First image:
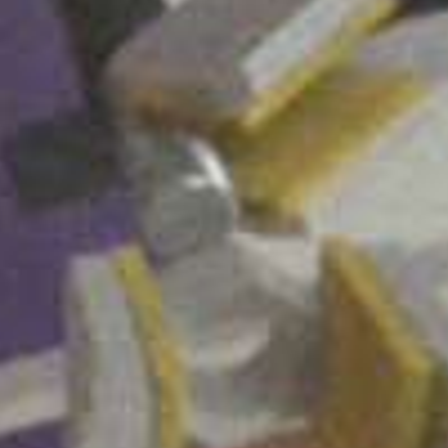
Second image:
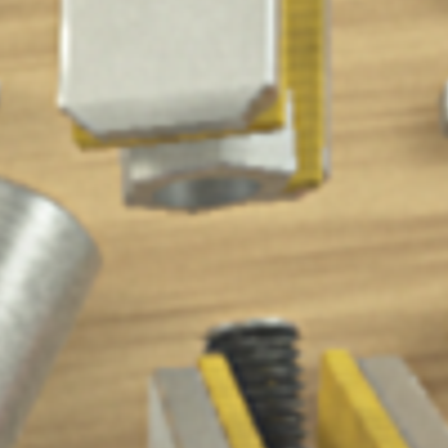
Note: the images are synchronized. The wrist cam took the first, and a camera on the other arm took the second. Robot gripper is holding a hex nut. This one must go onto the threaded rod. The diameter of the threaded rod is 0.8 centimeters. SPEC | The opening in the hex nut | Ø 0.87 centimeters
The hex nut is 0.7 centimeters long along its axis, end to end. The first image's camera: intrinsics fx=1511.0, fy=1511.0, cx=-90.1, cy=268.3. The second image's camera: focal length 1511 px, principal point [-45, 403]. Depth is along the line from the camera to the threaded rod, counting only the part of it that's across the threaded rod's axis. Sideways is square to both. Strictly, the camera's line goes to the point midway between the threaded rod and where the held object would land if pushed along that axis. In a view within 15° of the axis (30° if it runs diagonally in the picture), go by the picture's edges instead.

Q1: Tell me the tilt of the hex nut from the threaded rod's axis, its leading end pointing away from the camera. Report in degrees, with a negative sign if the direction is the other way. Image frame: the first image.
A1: 0

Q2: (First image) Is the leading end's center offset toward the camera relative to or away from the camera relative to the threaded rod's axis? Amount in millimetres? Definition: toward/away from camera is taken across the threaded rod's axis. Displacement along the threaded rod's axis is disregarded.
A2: away, 2 mm

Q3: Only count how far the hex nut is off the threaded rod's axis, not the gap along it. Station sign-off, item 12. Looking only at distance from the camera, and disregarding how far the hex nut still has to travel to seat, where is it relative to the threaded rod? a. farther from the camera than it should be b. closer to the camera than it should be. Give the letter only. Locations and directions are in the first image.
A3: a

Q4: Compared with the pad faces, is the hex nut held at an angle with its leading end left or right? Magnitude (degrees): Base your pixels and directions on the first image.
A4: left, 3°

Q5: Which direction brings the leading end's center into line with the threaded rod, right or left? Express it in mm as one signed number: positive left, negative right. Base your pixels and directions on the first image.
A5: -1
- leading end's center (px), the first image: [216, 322]
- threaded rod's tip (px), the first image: [191, 220]
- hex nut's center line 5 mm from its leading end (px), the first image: [232, 357]
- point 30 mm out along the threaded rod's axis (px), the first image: [272, 438]
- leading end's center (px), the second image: [206, 191]
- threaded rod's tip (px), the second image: [249, 329]
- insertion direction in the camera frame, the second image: [0.05, 0.98, -0.18]
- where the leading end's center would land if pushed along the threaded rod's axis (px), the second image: [218, 333]
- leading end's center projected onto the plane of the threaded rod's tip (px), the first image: [189, 247]

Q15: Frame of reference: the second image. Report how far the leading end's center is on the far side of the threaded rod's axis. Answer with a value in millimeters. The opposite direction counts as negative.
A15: 1
